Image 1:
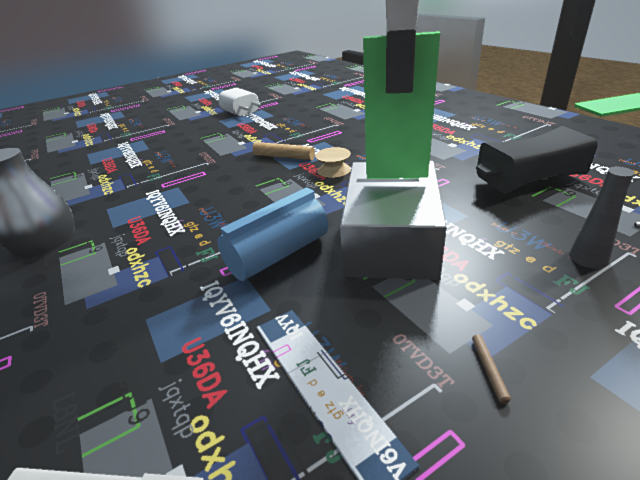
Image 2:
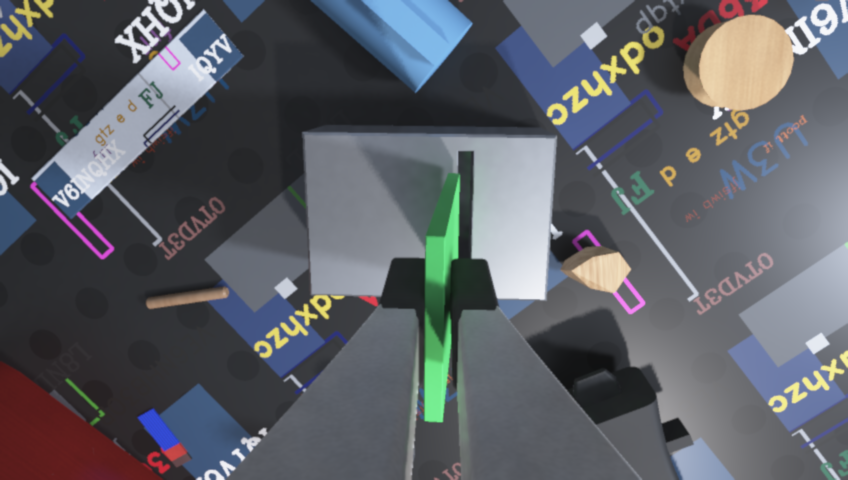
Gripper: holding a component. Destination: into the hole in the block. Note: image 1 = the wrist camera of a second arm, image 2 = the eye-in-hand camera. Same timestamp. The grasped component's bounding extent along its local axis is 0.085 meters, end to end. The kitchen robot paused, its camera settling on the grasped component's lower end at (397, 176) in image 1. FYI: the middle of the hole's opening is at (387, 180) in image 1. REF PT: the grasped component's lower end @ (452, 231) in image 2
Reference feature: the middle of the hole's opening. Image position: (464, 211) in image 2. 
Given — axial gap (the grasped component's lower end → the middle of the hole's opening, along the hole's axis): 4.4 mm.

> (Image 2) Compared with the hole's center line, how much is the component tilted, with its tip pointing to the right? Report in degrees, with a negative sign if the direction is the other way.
2
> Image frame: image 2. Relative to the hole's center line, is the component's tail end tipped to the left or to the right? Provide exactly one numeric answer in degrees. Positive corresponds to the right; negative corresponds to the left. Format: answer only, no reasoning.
-2
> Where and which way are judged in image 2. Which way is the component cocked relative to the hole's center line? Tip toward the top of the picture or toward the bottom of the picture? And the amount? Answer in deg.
0°
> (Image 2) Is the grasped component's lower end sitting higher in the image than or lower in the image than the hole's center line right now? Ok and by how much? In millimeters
Lower, 6.1 mm
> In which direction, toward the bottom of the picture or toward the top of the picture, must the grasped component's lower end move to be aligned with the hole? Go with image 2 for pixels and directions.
Up
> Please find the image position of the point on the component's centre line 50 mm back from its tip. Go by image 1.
(399, 100)
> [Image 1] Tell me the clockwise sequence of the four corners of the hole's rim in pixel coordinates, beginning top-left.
(357, 178), (419, 178), (419, 182), (356, 182)
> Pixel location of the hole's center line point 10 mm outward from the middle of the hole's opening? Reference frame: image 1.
(387, 166)
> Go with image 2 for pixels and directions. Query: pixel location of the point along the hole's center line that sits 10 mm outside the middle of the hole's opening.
(465, 217)
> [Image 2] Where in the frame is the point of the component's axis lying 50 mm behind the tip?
(444, 277)
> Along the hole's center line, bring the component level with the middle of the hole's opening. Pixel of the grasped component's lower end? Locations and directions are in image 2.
(452, 228)
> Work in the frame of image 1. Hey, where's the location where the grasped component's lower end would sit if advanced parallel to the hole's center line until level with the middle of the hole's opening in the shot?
(396, 183)
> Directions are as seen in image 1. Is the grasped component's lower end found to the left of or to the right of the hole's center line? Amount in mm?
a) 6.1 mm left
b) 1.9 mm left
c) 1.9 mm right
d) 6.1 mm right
d
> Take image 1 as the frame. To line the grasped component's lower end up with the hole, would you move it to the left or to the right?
Left
